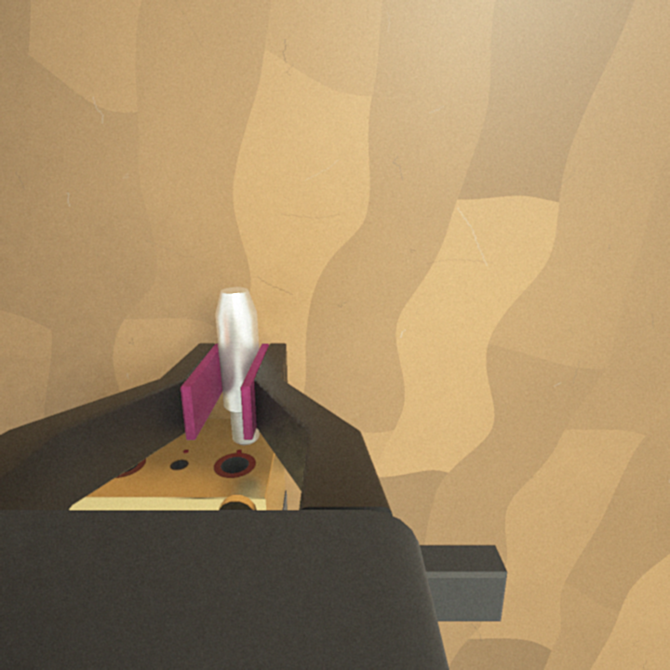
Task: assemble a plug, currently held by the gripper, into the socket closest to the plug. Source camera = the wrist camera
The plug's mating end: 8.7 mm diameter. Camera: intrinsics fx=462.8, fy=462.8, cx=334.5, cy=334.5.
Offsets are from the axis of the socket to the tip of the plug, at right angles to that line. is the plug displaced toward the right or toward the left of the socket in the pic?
toward the right
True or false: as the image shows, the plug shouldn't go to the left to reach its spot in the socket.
False
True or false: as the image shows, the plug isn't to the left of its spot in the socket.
True
